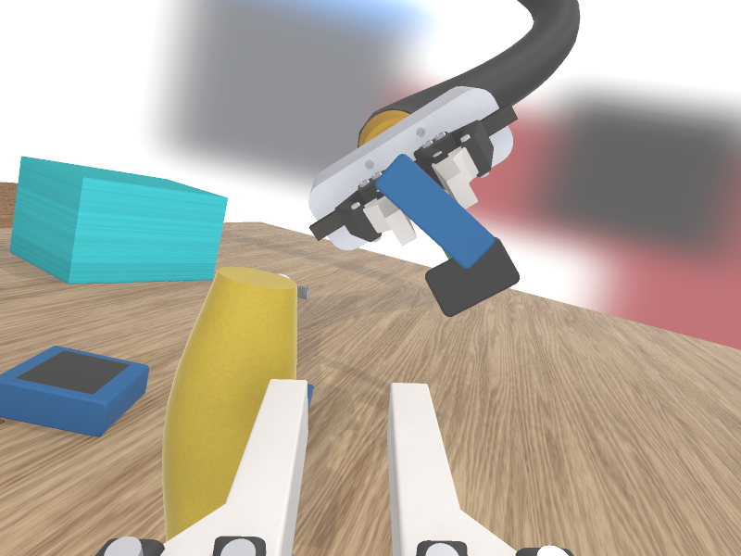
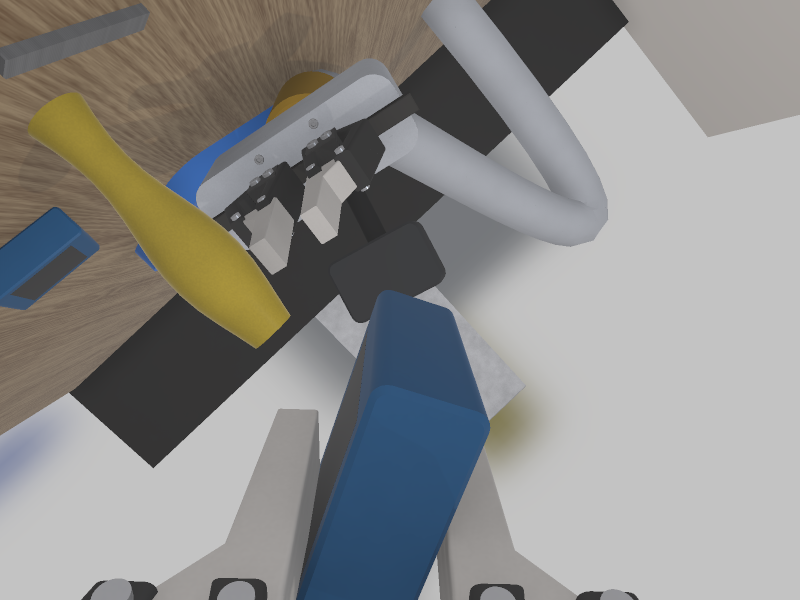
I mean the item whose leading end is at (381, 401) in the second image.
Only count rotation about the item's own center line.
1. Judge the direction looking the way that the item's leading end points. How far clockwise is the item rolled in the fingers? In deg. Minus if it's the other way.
16.6

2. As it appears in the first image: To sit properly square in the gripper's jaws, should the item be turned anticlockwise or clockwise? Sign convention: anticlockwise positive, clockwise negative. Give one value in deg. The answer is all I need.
-16.6

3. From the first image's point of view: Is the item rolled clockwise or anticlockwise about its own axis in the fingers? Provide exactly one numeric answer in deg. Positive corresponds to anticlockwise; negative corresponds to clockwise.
16.6
